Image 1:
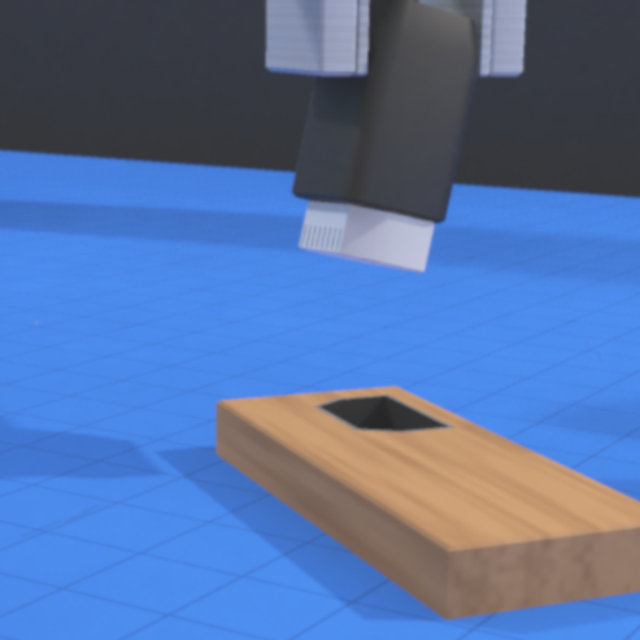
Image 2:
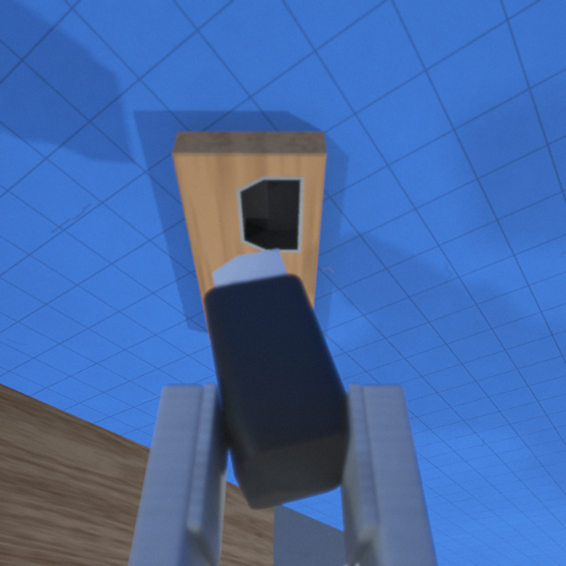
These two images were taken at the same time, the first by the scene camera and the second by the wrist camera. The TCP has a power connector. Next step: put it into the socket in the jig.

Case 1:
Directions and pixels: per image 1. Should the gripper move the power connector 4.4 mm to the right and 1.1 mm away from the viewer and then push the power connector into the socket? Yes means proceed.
No. Swing the power connector's rear end 10.5° to the left and 9.9° toward the viewer, pivoting on its tip. Then make that move, and push it straight in.
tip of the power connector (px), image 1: (355, 259)
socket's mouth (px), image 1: (377, 414)
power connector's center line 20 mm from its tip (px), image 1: (381, 138)
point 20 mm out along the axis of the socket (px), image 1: (380, 296)
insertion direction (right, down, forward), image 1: [-0.02, 0.97, 0.23]
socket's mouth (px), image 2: (270, 217)
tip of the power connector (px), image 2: (248, 293)
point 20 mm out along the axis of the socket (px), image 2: (269, 275)
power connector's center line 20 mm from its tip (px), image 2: (268, 367)
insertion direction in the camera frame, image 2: [0.00, -0.75, 0.67]
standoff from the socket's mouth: 26.1 mm
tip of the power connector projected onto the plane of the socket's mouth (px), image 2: (253, 214)
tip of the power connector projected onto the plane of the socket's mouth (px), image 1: (351, 415)

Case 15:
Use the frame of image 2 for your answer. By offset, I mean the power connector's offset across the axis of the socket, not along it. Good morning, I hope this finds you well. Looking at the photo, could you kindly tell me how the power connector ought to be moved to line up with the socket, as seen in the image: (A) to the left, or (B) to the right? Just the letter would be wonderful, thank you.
B

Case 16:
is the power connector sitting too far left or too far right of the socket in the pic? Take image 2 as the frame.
too far left
